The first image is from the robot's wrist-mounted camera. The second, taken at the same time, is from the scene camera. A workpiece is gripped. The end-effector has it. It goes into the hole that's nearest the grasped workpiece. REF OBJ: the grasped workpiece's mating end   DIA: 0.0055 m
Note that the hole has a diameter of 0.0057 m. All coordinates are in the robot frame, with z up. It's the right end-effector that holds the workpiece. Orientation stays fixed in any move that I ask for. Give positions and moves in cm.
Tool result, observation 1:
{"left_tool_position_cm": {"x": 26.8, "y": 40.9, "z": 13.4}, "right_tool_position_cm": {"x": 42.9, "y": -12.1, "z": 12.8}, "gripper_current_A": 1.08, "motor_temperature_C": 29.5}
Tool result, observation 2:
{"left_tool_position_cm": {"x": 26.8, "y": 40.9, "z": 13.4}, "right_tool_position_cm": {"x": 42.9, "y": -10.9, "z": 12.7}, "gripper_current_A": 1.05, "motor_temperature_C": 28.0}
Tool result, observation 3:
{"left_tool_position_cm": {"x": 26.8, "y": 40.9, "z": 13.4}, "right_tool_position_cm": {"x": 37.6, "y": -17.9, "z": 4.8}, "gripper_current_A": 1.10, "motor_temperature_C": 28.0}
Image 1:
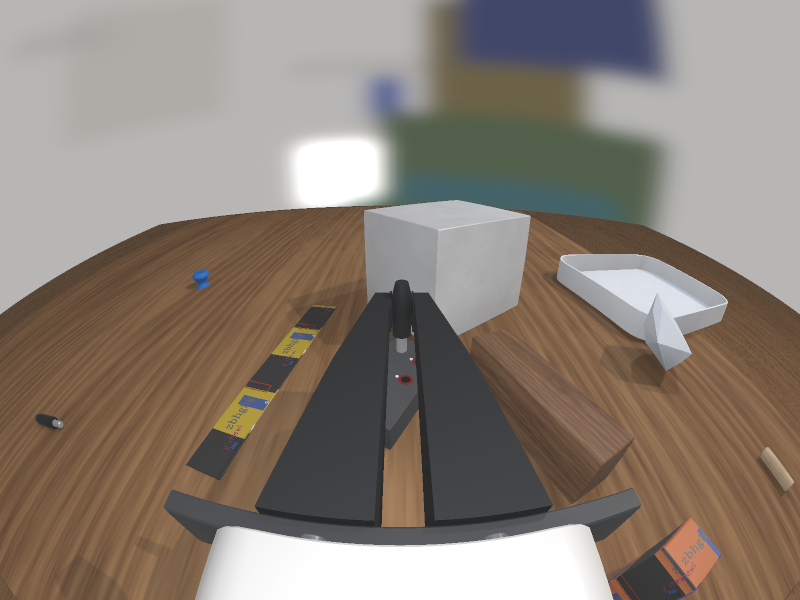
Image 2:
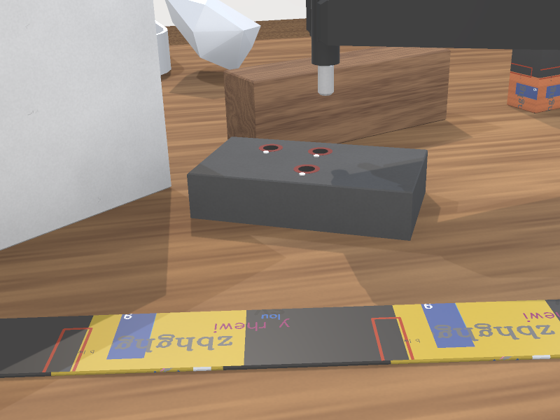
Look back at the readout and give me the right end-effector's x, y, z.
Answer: {"x": 37.6, "y": -17.9, "z": 4.8}
